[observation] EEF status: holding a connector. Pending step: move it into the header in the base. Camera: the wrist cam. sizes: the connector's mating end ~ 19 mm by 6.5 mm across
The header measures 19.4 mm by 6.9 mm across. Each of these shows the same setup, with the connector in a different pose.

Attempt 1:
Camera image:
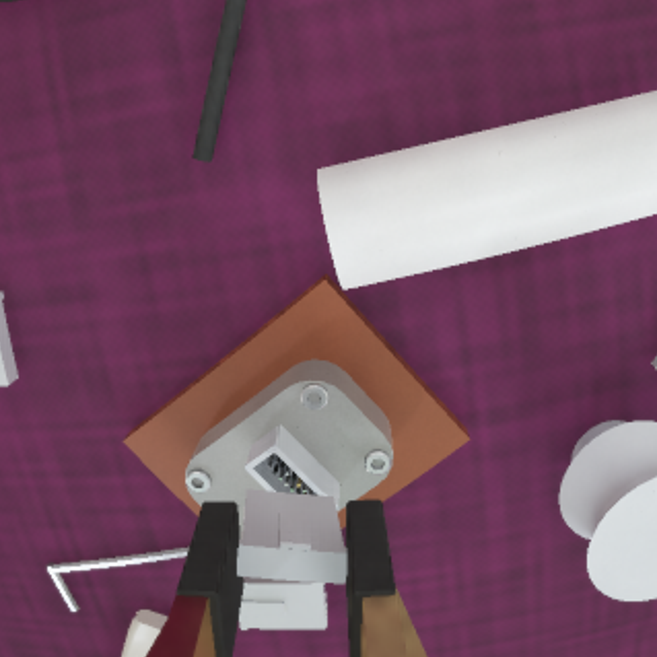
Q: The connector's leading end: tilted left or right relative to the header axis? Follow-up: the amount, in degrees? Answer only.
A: 6 degrees left
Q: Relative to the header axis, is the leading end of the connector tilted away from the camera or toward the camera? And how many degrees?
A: 8 degrees away
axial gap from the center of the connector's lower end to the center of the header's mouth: 7.4 mm

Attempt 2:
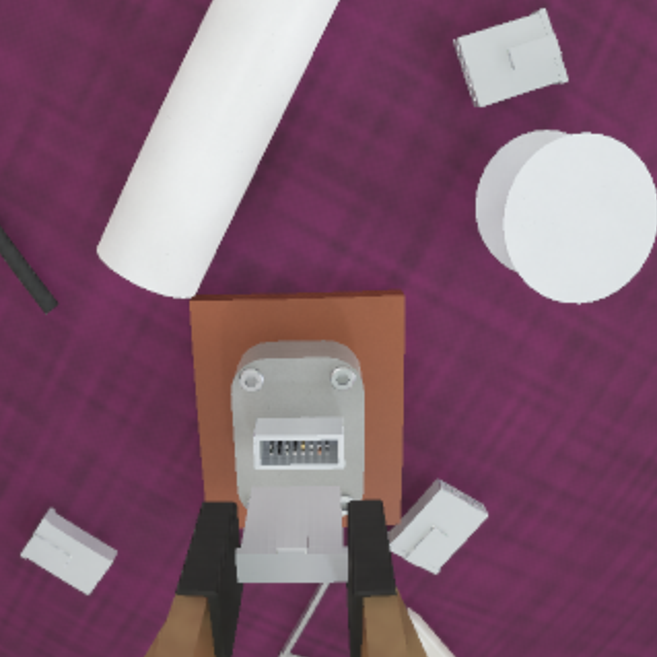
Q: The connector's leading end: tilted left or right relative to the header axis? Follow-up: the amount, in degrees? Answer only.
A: 0 degrees
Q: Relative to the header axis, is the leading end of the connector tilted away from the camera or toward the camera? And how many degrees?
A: 0 degrees
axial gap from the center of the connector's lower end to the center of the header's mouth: 21.8 mm

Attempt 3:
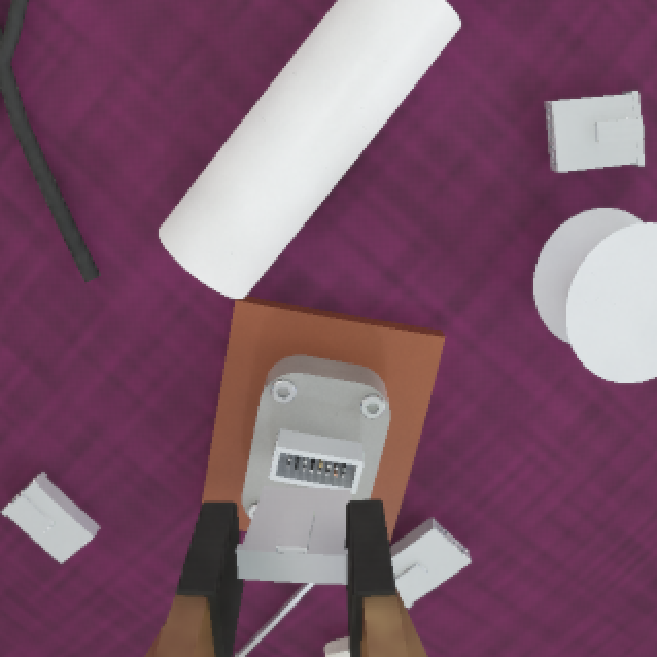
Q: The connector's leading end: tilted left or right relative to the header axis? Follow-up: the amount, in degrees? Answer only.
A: 4 degrees right
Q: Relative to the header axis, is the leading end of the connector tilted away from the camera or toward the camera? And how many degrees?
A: 1 degree away
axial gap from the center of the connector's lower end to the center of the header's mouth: 21.8 mm

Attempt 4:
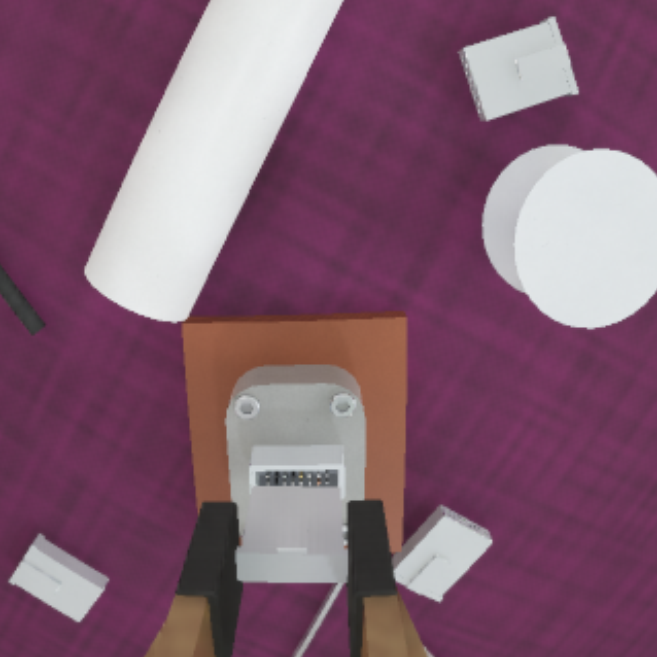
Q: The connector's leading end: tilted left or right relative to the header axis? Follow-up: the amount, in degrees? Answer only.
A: 0 degrees
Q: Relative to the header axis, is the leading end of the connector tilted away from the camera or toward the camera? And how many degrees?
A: 1 degree toward
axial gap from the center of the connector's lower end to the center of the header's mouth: 12.1 mm

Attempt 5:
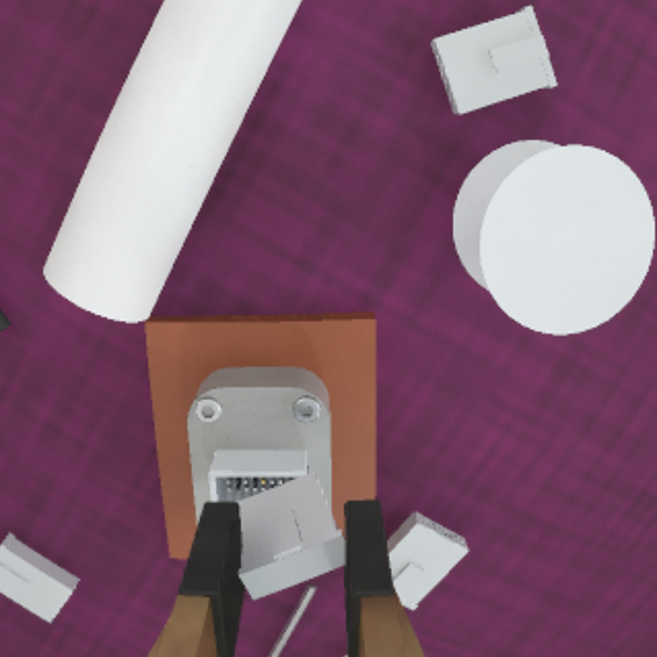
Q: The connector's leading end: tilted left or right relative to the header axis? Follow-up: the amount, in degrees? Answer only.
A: 10 degrees left
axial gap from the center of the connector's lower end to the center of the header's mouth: 7.1 mm

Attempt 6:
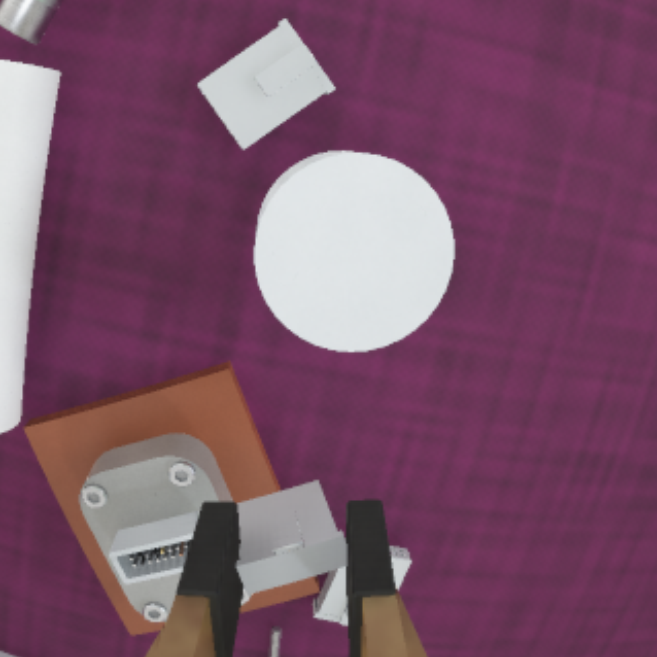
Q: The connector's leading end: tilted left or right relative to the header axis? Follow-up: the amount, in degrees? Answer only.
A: 4 degrees left
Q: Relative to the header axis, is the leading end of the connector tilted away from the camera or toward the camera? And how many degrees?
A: 3 degrees away
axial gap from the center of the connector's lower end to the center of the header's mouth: 2.6 mm

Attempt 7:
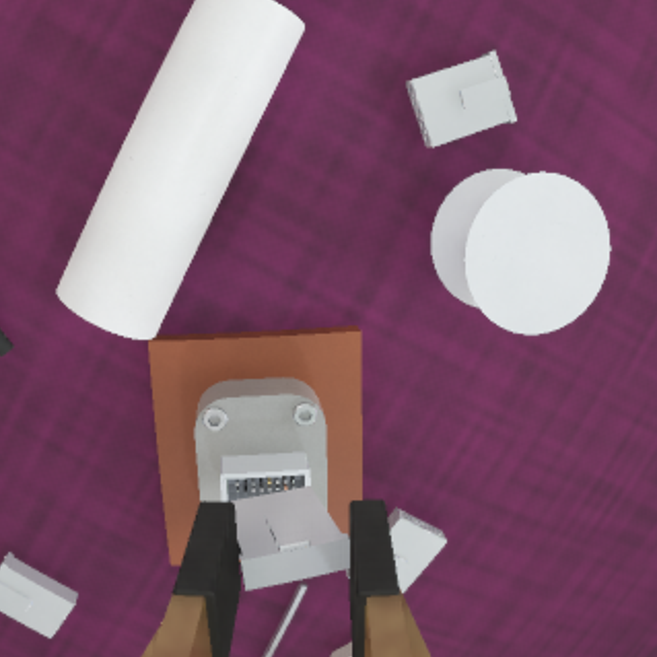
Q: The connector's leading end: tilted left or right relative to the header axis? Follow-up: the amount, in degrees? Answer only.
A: 9 degrees left
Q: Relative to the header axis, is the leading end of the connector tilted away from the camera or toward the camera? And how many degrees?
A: 2 degrees away
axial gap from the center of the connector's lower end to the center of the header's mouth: 20.6 mm

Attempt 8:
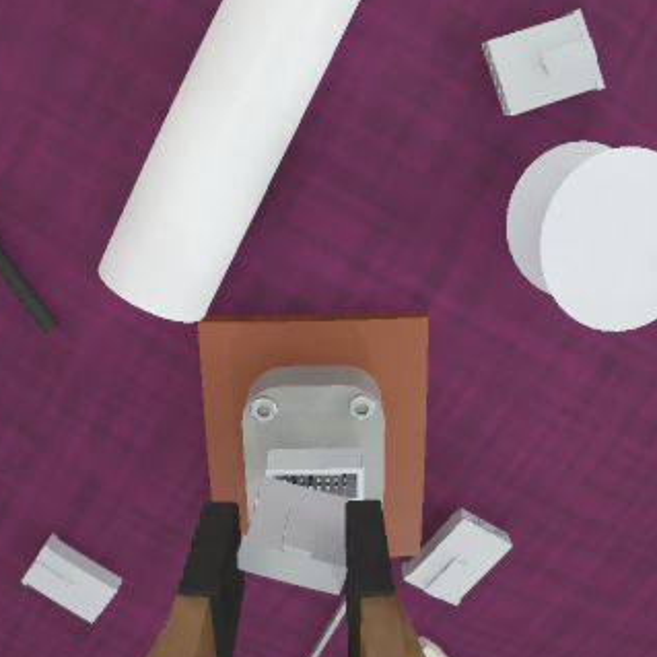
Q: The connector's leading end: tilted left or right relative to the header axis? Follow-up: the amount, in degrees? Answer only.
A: 2 degrees right
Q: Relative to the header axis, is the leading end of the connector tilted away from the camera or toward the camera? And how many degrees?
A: 0 degrees
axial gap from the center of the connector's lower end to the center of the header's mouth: 8.7 mm
